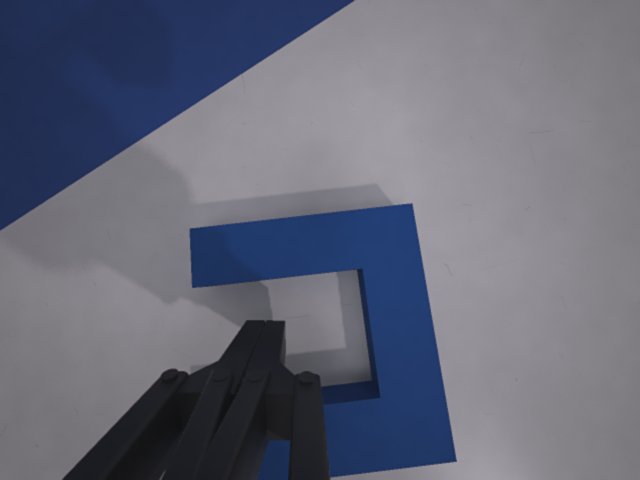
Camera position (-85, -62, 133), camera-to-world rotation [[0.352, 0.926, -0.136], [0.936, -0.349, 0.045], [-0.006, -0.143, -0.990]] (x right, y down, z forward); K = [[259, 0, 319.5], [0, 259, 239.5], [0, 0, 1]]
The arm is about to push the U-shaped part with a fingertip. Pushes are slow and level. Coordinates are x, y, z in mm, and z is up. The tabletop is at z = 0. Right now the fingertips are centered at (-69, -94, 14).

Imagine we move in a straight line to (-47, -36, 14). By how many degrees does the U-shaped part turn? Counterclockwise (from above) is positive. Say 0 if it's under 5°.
0

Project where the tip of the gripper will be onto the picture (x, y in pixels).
(409, 337)

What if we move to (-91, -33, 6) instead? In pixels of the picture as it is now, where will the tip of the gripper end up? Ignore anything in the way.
(373, 243)

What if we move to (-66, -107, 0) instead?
(250, 344)

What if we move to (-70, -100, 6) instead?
(257, 334)
